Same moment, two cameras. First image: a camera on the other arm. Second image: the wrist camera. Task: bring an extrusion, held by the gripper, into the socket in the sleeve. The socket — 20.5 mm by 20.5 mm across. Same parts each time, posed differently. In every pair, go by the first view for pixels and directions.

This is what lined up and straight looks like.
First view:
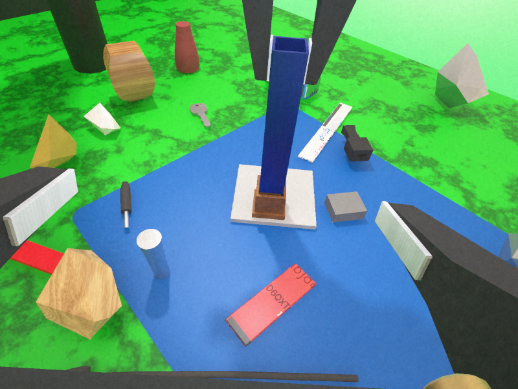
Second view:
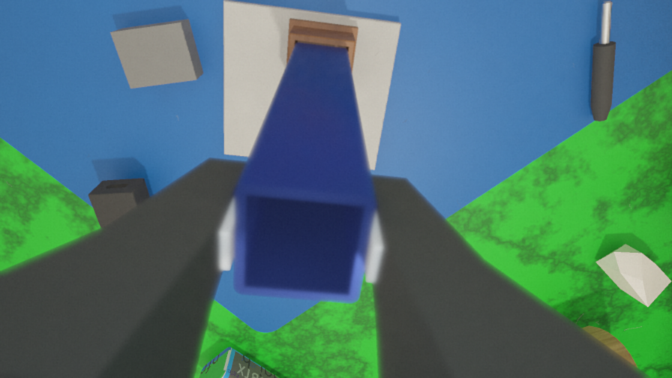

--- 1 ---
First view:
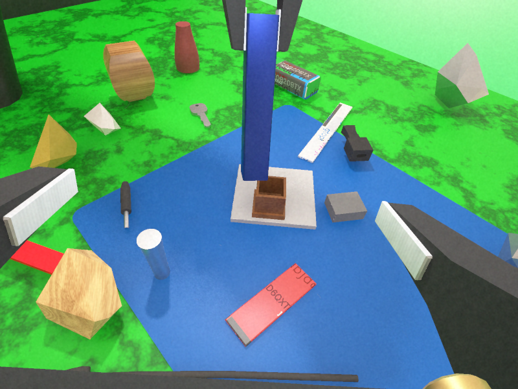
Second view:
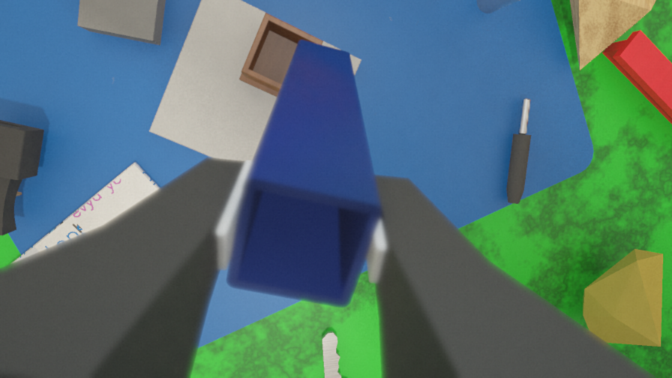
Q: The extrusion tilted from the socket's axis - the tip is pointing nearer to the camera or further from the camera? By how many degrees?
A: 20° nearer

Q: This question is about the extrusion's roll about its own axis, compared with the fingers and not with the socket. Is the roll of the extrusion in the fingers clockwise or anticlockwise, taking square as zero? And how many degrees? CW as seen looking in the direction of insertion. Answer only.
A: 8° clockwise

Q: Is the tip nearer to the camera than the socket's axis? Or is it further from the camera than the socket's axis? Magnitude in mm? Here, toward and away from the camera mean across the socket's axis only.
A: 1 mm further

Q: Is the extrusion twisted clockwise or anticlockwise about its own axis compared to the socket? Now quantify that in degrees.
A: 11° anticlockwise
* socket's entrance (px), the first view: (271, 186)
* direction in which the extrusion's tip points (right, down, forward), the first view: [-0.04, 0.87, 0.49]
